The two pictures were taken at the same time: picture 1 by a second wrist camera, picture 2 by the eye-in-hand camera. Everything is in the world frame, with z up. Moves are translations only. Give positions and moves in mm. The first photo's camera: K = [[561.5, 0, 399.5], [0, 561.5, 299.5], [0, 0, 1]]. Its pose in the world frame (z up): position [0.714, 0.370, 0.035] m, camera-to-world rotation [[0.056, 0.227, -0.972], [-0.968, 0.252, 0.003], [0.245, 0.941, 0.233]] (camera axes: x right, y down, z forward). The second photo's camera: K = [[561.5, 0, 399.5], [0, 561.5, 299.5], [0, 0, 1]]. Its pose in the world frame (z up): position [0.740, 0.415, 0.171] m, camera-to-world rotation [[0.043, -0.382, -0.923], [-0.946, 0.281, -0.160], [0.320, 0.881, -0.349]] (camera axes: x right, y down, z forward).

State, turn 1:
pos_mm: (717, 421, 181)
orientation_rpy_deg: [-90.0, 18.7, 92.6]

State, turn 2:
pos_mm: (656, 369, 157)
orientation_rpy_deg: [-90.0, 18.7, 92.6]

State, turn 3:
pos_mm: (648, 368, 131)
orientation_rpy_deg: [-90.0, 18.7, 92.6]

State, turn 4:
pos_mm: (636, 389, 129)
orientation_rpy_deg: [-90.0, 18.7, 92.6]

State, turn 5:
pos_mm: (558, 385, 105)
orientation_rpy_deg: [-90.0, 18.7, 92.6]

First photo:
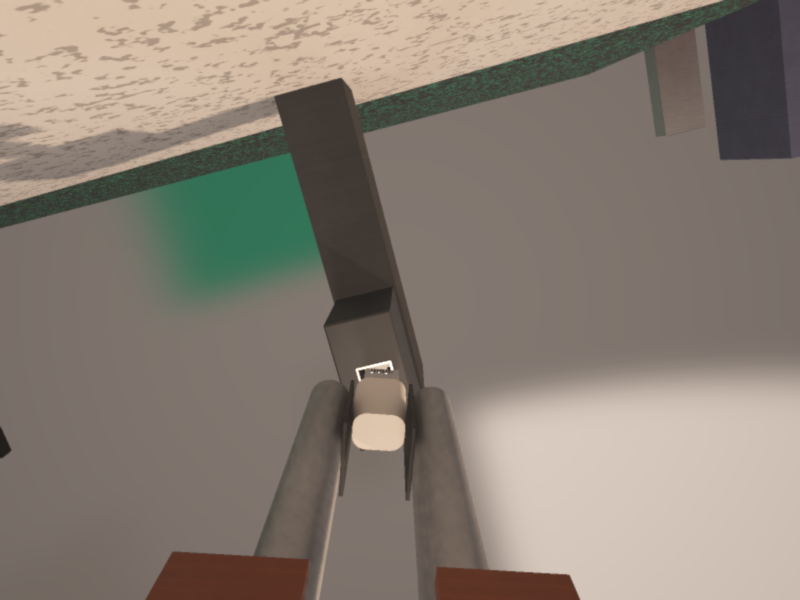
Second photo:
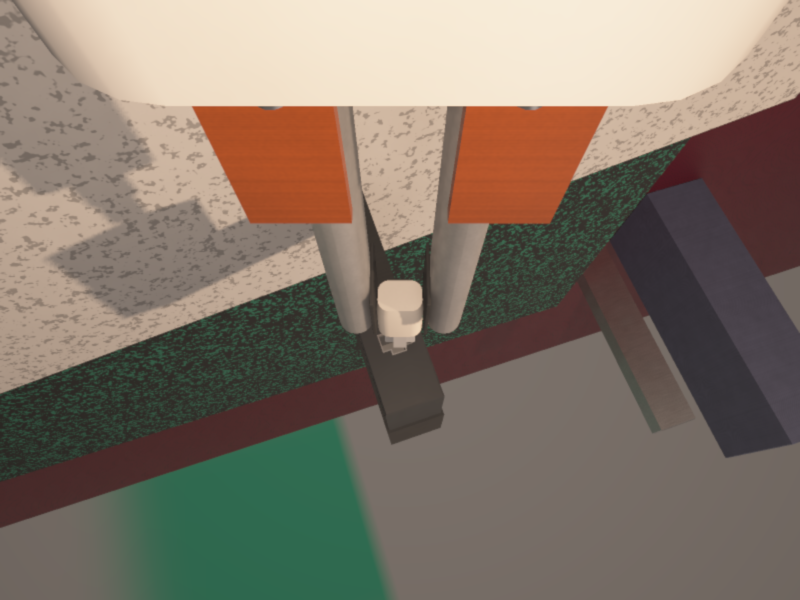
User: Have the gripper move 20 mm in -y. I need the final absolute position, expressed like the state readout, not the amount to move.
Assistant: (558, 365, 105)
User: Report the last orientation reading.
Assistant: [-90.0, 18.7, 92.6]
